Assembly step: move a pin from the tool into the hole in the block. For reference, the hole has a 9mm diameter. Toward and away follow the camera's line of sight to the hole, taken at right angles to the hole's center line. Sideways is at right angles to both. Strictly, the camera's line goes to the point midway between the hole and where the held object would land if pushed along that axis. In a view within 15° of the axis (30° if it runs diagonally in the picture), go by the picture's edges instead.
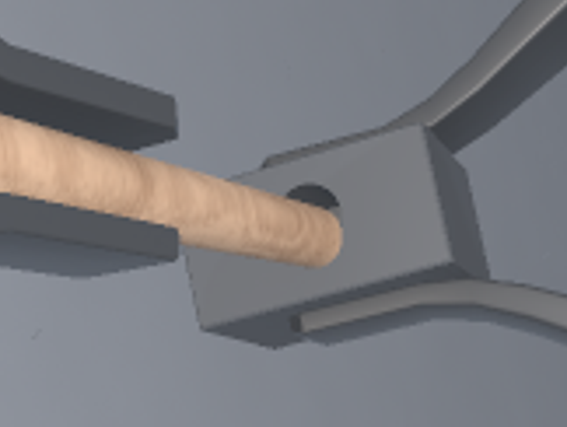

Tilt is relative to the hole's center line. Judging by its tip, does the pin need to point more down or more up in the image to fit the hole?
down
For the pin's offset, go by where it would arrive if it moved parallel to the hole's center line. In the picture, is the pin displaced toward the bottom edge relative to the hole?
Yes
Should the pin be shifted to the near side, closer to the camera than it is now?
No
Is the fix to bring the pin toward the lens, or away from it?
Away from the lens, 2.2 mm.
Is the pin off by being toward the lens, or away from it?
Toward the lens, 2.2 mm.
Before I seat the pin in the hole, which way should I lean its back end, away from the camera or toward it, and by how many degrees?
Toward the camera, by 2 degrees.
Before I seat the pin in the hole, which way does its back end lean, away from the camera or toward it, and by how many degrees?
Away from the camera, by 2 degrees.
